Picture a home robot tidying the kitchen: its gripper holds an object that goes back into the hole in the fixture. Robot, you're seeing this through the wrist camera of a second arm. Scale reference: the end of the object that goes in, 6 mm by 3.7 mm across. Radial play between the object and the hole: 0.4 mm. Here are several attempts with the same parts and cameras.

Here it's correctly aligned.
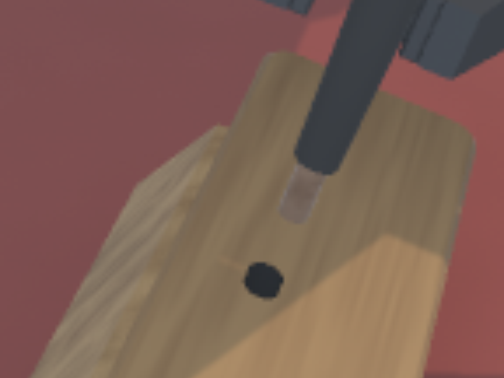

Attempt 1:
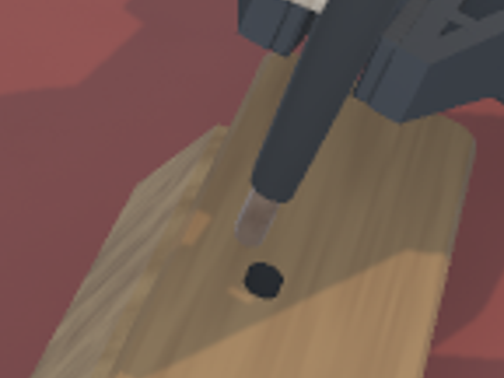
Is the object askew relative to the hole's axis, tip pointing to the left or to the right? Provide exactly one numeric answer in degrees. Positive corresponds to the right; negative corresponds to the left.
-2.1

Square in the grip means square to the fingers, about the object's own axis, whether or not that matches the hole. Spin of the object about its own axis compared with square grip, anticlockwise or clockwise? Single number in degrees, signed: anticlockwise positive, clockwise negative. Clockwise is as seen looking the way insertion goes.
14.2

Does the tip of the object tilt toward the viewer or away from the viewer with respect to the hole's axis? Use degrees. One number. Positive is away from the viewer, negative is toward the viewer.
0.7

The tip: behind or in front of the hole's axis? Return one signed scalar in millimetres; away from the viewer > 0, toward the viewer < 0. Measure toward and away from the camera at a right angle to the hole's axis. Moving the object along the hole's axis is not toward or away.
4.4
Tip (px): [249, 232]
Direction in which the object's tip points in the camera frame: [-0.36, 0.80, 0.48]
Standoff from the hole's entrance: 2.5 mm

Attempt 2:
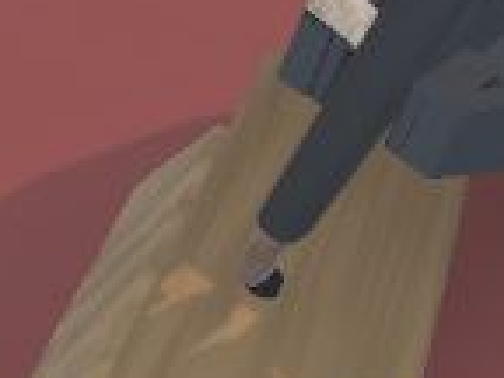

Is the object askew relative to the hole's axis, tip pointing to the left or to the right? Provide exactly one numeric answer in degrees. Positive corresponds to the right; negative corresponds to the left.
-8.8

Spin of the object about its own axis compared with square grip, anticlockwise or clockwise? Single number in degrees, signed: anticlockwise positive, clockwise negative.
0.7

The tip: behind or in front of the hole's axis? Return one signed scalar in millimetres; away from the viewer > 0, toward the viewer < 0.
-3.3
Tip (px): [250, 272]
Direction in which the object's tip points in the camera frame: [-0.46, 0.76, 0.46]
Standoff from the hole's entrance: 2.8 mm

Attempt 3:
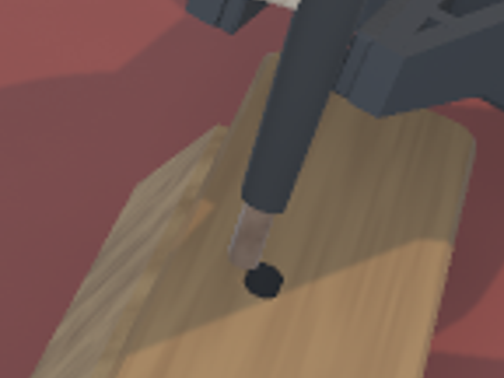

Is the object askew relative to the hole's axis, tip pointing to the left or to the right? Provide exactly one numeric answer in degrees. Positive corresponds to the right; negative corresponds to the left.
3.9

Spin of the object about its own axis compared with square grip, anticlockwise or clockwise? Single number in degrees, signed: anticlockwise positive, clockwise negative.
19.9

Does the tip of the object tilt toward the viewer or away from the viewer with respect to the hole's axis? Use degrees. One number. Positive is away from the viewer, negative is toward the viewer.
-9.7

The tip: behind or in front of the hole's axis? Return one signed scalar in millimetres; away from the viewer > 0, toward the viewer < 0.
1.6
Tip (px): [242, 257]
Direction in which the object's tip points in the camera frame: [-0.30, 0.91, 0.30]
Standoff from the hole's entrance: 0.7 mm

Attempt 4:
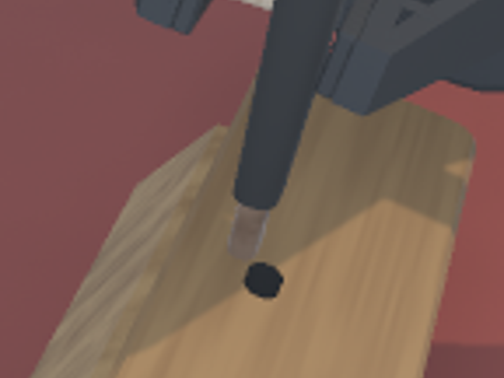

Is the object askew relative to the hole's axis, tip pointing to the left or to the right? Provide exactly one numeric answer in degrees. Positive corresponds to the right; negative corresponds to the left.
6.5

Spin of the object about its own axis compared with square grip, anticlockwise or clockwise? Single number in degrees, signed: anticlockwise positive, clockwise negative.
0.0

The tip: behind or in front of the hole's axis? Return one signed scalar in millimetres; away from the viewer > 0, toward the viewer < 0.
2.2
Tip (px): [243, 246]
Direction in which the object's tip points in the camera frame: [-0.22, 0.86, 0.46]
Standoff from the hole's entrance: 1.9 mm

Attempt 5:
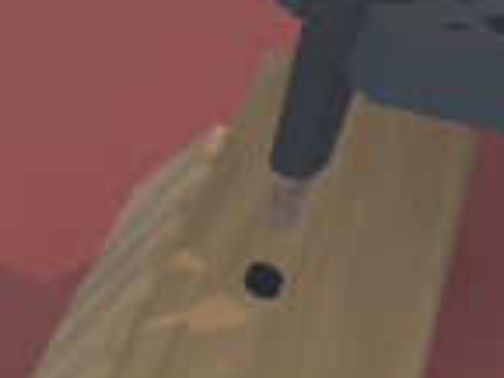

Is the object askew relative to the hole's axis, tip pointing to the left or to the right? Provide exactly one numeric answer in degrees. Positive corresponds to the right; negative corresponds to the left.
5.4

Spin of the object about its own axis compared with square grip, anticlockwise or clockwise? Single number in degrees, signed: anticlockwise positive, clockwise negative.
19.9

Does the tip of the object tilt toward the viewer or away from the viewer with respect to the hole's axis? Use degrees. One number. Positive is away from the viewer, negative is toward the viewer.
-0.3

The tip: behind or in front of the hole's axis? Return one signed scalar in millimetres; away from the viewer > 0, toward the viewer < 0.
2.9
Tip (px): [281, 219]
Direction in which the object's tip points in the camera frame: [-0.24, 0.86, 0.45]
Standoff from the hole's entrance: 7.2 mm

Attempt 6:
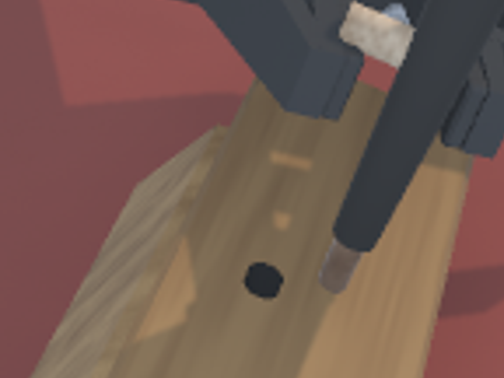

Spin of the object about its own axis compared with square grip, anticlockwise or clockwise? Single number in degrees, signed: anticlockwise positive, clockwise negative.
-19.1

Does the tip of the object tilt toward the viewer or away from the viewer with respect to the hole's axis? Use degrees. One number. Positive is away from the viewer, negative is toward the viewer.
5.1

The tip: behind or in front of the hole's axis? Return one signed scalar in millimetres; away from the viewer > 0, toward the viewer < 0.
4.6
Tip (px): [334, 276]
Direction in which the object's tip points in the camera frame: [-0.31, 0.78, 0.54]
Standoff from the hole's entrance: 1.5 mm

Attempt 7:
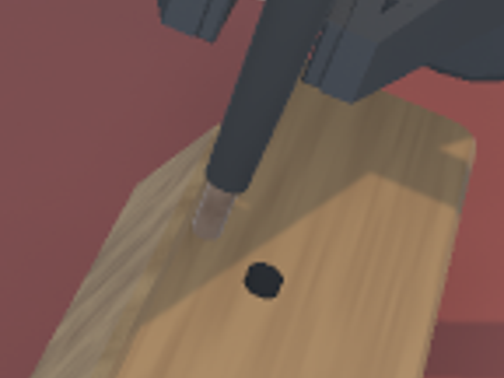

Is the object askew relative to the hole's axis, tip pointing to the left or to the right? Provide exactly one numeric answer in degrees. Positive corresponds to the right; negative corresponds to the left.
0.0

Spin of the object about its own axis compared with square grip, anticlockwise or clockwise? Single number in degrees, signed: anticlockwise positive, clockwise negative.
0.0

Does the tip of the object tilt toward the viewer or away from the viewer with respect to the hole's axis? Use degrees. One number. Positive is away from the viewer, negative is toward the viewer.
0.0

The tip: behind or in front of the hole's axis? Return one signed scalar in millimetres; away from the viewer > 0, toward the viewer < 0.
4.7
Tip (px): [207, 225]
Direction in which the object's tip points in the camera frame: [-0.33, 0.82, 0.46]
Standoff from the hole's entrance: 0.8 mm
